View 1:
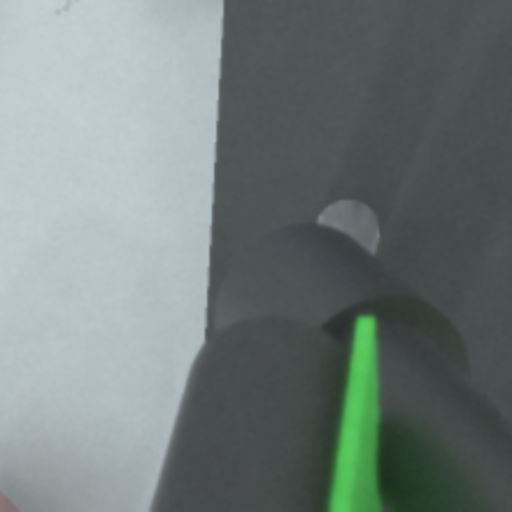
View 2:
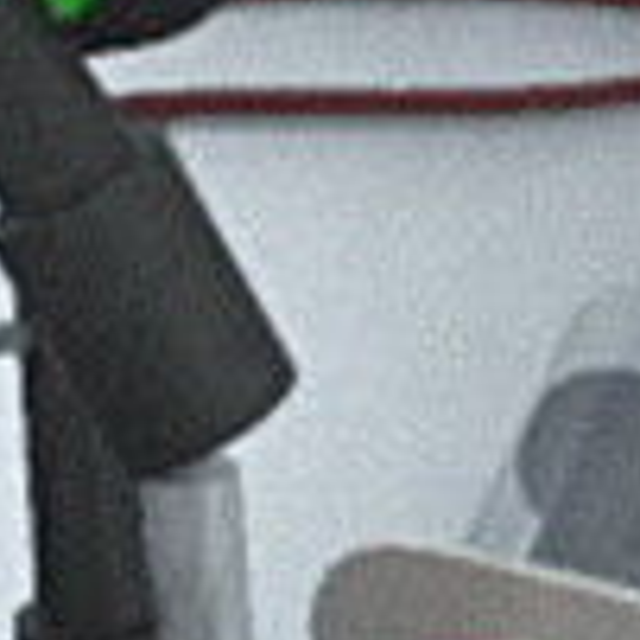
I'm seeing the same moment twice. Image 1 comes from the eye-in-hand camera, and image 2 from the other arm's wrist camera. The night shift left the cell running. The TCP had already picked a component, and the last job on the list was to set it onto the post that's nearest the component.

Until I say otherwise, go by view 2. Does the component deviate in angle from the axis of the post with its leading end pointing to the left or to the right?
Right
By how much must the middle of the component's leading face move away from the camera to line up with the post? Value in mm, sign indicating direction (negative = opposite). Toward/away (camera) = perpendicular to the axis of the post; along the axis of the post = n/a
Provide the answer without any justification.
-0.4
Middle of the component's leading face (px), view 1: (297, 306)
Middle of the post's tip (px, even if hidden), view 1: (321, 301)
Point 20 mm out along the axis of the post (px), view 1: (298, 363)
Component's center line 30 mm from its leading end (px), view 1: (460, 475)
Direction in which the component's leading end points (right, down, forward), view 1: [-0.42, -0.10, 0.90]
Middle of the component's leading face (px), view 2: (211, 423)
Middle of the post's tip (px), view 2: (190, 469)
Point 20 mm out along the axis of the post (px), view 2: (161, 141)
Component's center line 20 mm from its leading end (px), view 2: (44, 136)
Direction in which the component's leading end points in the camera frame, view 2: [0.47, 0.78, 0.41]
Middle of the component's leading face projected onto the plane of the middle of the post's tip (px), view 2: (214, 465)
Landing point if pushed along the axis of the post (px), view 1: (300, 299)
